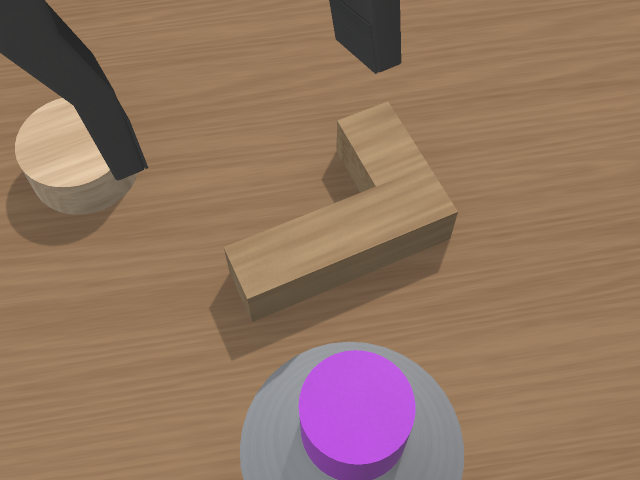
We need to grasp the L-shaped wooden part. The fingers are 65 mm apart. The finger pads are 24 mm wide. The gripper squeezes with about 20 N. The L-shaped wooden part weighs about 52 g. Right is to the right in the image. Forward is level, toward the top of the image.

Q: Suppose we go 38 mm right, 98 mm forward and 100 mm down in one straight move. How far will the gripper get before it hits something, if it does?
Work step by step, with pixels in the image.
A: Path of the gripper's tip: [248, 99] to [364, 66]
Height above the table: 147 mm to 47 mm
Nothing is in the way.
Answer: All the way
